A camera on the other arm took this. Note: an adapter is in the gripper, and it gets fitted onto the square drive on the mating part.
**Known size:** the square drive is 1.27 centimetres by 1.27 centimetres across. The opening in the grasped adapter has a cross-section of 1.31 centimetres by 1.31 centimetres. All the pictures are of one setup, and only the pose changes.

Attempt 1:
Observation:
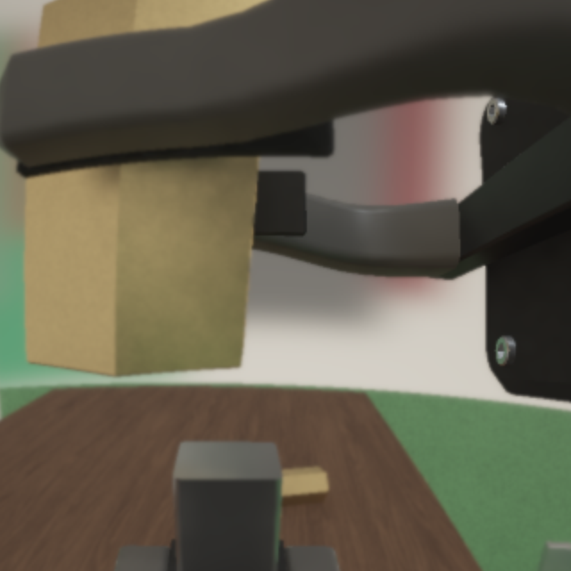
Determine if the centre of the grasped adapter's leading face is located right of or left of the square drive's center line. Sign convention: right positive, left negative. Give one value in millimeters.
-11
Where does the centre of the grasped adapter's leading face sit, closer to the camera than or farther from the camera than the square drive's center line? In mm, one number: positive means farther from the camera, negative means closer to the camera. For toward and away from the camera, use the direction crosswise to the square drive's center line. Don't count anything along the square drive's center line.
9
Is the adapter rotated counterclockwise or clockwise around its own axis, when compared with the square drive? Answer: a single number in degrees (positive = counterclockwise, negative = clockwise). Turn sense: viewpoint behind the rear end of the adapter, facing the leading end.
-2.5
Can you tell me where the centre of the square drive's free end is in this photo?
(227, 458)
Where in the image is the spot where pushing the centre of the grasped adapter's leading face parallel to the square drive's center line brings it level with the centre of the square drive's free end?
(145, 436)

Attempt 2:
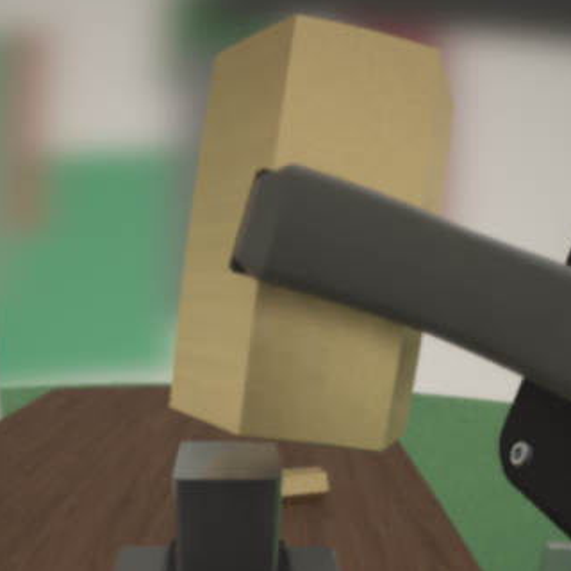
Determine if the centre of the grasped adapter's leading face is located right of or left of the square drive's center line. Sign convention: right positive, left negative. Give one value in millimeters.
8
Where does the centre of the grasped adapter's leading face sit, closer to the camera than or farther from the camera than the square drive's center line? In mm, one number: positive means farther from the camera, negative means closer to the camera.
3
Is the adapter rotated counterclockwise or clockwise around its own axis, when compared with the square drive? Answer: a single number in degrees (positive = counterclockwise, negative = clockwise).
32.7
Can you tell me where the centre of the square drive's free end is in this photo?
(227, 458)
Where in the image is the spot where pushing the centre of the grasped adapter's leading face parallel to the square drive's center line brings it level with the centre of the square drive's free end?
(289, 452)

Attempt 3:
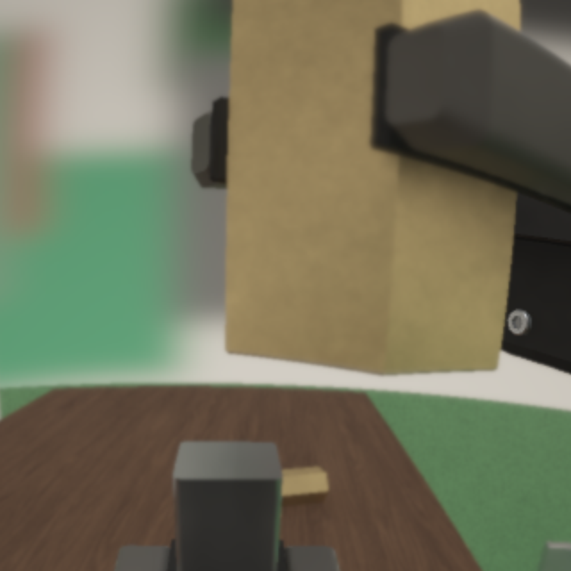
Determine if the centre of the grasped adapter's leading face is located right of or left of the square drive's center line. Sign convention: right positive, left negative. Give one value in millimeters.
14
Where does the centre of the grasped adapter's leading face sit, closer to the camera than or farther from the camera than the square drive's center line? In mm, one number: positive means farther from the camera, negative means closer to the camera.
-5
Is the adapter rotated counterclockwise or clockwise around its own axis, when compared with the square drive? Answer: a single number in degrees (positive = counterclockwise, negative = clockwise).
-3.2
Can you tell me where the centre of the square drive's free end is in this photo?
(227, 458)
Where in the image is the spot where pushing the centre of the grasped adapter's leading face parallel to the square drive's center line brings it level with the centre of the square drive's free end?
(342, 479)

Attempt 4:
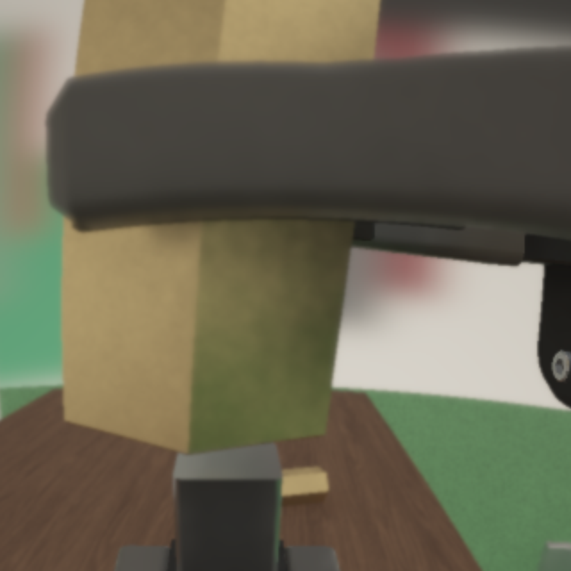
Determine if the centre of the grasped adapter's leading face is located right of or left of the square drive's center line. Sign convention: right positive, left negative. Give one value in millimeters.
-4
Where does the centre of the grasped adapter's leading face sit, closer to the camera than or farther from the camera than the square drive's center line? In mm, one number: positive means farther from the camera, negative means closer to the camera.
-4
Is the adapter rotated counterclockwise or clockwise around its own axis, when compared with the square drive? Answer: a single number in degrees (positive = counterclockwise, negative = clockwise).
0.0
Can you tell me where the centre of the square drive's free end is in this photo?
(227, 458)
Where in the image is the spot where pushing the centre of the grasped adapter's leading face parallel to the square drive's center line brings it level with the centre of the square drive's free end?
(198, 470)

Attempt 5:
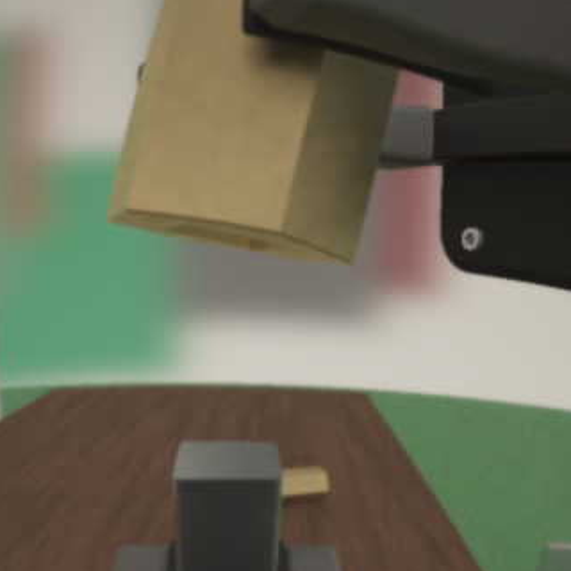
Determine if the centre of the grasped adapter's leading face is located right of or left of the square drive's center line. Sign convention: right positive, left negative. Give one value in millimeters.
-1
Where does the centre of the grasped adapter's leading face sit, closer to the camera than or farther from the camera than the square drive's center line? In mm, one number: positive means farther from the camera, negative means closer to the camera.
4
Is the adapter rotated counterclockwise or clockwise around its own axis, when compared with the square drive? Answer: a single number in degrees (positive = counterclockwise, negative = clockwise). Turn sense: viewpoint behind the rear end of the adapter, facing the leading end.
19.9
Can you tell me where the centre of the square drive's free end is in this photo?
(227, 458)
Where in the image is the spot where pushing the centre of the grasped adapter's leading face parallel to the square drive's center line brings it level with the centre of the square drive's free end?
(221, 447)

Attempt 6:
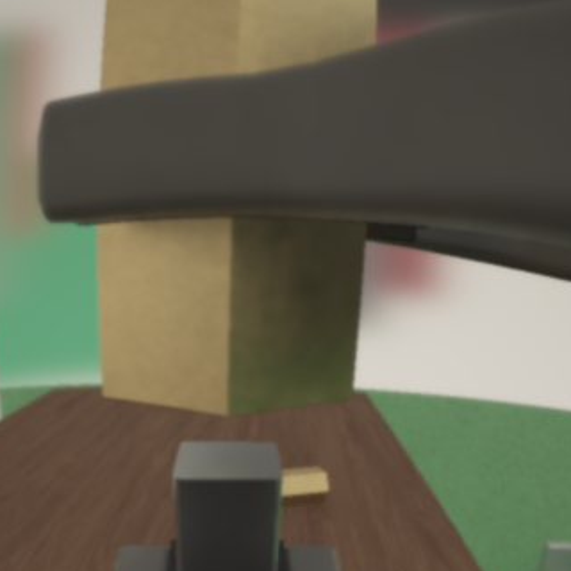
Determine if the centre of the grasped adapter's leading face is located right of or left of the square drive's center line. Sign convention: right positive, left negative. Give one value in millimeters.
0
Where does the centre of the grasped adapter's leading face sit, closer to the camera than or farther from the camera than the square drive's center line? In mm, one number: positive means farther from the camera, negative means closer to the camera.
0
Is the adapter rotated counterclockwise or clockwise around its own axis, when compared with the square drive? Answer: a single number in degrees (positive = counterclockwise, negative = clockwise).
0.0
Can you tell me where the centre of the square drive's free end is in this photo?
(227, 458)
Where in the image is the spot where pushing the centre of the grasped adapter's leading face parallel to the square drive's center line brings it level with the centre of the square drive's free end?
(227, 459)

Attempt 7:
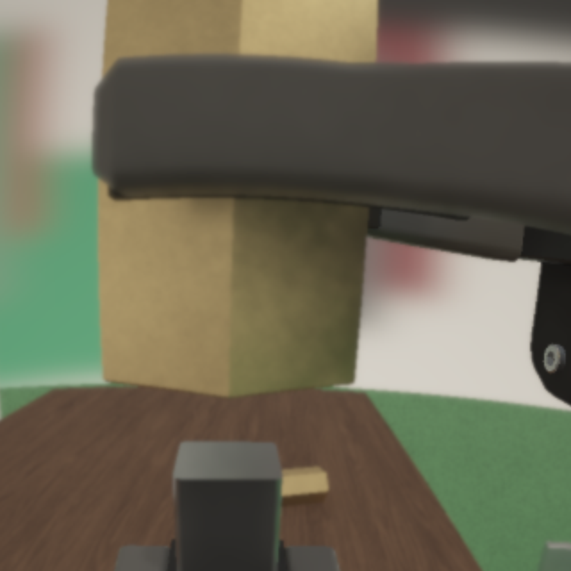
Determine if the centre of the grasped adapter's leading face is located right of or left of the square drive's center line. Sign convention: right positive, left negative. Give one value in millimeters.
0
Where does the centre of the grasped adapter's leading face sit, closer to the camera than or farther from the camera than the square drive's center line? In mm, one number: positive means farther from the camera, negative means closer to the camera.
0
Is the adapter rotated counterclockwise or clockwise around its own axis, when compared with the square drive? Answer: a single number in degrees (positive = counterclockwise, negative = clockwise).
0.0
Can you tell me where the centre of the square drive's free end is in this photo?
(227, 458)
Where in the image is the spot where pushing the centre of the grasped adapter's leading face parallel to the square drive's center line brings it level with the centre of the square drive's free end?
(227, 458)

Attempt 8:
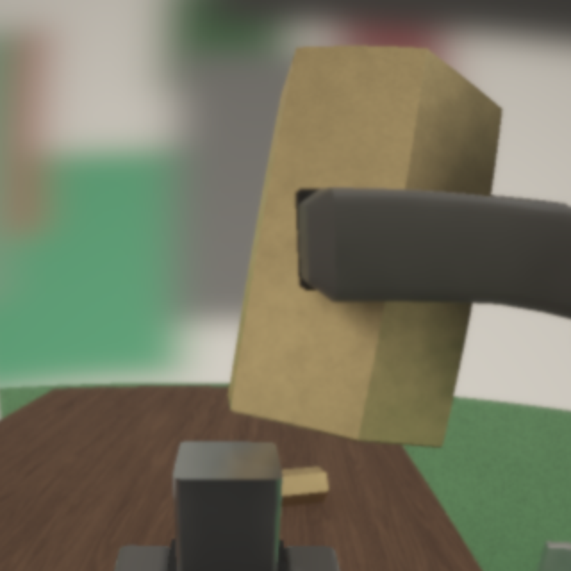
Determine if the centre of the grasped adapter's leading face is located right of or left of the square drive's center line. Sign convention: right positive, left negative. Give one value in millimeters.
13
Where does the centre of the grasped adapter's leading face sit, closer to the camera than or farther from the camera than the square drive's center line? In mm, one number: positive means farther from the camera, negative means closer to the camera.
6
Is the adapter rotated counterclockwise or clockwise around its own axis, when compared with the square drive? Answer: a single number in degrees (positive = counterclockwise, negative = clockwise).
1.0
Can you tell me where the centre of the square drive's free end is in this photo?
(227, 458)
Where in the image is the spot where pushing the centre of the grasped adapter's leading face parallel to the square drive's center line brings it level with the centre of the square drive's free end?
(326, 446)
